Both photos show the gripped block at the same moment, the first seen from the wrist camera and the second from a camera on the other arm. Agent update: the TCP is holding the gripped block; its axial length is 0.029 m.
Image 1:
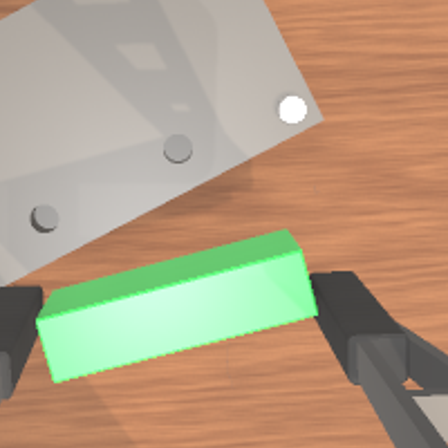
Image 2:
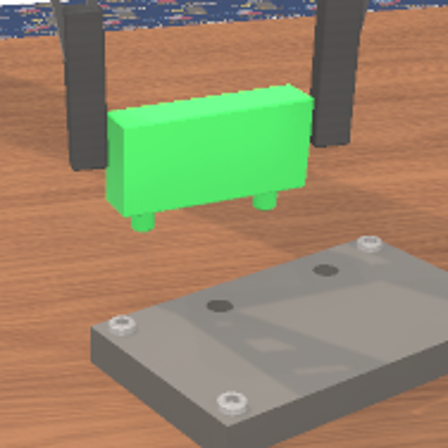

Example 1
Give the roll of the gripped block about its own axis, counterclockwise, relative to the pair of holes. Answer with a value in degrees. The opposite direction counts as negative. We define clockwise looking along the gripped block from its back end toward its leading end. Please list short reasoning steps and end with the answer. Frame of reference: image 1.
Across its leading end, its midline runs from (87, 304) to (268, 256)
Matched to the pair of holes, that would run from (94, 322) to (260, 237)
So it's rolled about 12° clockwise
=> -12
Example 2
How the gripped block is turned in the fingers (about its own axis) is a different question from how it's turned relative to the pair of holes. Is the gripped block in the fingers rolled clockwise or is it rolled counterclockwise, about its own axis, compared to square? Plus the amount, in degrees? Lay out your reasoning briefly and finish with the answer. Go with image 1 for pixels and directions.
Across its leading end, its midline runs from (87, 304) to (268, 256)
Square in the fingers, that would run from (83, 284) to (271, 276)
So it's rolled about 13° counterclockwise
=> counterclockwise, 13 deg
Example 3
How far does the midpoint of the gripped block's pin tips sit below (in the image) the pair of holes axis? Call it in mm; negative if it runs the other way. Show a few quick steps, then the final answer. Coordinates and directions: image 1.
Leading end at (177, 280), pair of holes at (110, 184)
Gap along the axis ≈ 11.4 mm
Pushed straight in, it lands at (177, 268)
Its miss has a component of 84.4 px toward the bottom of the picture
Scale that way ≈ 4.28 px/mm
Offset = 84.4 / 4.28 = 19.7 mm
=> +19.7
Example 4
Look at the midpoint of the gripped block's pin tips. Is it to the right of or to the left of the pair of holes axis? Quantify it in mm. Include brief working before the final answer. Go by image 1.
Leading end at (177, 280), pair of holes at (110, 184)
Gap along the axis ≈ 11.4 mm
Pushed straight in, it lands at (177, 268)
Its miss has a component of 66.7 px right
Scale that way ≈ 4.33 px/mm
Offset = 66.7 / 4.33 = 15.4 mm
=> right, 15.4 mm
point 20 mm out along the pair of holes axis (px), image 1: (102, 195)
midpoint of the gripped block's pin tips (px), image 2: (204, 217)
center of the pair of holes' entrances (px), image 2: (274, 287)
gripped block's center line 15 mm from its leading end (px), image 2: (207, 160)
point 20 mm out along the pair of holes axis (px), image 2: (281, 212)
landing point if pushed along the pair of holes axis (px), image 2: (202, 258)
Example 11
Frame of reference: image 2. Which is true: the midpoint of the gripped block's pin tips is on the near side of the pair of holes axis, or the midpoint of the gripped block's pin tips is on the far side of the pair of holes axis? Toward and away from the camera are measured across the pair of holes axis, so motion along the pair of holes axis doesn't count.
far side
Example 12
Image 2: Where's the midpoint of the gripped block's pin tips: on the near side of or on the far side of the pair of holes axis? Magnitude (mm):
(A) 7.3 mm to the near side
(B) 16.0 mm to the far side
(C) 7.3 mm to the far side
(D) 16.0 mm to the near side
B
